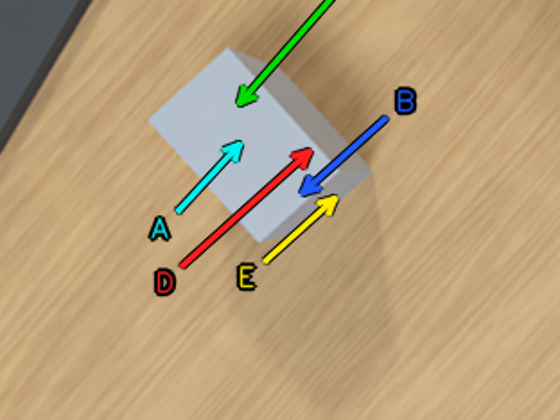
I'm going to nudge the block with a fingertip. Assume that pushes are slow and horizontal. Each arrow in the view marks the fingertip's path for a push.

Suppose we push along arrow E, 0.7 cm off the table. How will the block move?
It slides, and turns counterclockwise by about 35° (seen from above).
